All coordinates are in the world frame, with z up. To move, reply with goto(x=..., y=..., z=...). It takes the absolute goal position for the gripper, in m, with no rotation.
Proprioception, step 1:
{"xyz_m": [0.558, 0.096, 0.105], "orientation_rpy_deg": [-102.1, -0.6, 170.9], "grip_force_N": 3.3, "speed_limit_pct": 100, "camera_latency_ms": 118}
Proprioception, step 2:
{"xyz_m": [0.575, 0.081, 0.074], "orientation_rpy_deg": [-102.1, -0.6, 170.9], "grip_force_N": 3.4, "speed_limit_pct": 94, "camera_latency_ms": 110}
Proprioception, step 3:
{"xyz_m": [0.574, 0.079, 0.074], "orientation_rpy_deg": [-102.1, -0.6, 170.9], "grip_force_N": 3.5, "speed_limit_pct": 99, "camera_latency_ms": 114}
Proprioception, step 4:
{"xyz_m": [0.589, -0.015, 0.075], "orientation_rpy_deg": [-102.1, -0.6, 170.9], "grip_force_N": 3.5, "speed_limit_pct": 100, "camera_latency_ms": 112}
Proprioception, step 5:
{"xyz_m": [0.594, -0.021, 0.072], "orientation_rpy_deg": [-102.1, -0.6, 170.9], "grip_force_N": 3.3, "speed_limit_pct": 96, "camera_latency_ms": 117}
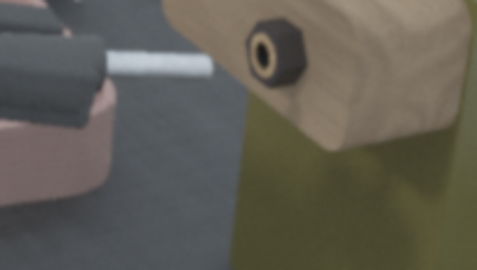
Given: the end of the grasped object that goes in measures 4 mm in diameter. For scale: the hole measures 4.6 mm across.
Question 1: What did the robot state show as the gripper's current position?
[0.594, -0.021, 0.072]
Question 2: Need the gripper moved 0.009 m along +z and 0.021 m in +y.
goto(x=0.594, y=0.000, z=0.081)
